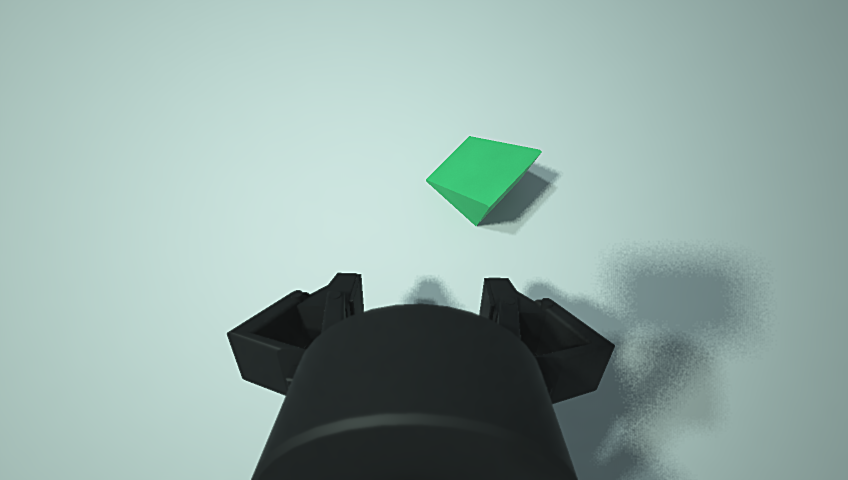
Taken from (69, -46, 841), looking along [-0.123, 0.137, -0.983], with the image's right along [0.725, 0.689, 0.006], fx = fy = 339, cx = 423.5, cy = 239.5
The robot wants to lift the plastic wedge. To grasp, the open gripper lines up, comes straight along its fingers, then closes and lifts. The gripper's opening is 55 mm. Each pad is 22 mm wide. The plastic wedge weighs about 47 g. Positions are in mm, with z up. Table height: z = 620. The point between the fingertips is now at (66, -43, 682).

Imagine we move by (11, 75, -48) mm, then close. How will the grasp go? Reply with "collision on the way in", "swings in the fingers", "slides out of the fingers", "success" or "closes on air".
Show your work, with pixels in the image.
Open fingertips: (473, 218) and (560, 221)
Their height above the table: 14 mm
Way in: a finger hits the plastic wedge at (476, 209).
Answer: collision on the way in
